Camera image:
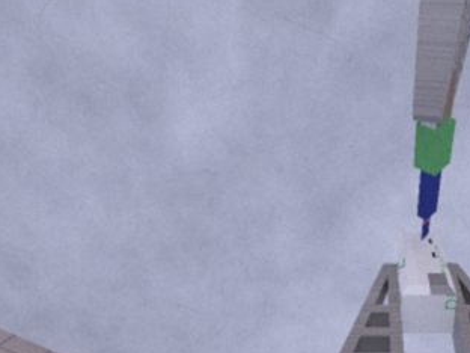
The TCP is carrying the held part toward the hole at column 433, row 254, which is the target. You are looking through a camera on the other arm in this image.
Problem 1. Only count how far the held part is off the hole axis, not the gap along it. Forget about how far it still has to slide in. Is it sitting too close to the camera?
No

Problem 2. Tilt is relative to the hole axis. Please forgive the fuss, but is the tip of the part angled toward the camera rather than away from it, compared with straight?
No

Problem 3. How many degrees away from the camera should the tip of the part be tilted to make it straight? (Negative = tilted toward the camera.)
-21°

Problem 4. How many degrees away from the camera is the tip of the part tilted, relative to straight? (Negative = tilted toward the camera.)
21°

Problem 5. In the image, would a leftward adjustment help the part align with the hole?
No

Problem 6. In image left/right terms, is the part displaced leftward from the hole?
Yes

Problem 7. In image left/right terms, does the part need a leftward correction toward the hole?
No

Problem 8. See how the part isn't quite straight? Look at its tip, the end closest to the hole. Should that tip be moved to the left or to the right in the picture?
Right

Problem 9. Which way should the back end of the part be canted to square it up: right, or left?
It should be canted left.

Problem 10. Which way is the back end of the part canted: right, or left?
It's canted right.
